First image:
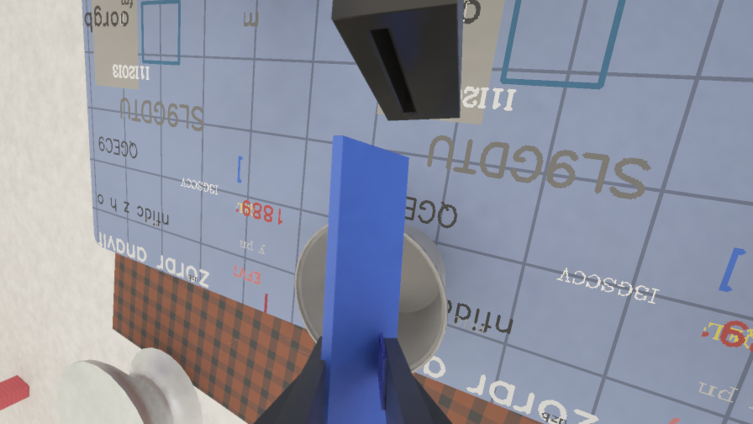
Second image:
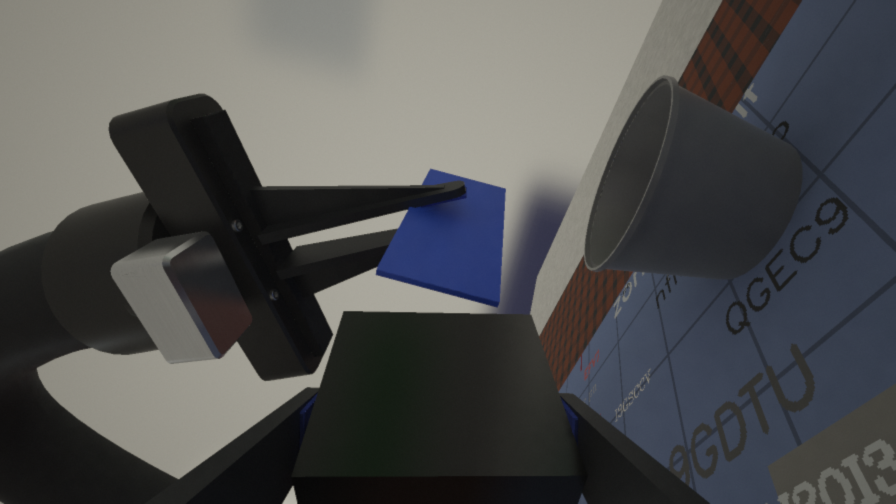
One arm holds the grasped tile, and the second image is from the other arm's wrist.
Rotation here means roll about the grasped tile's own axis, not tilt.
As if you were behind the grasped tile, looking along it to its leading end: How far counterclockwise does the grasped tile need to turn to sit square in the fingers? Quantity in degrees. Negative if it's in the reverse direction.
-27
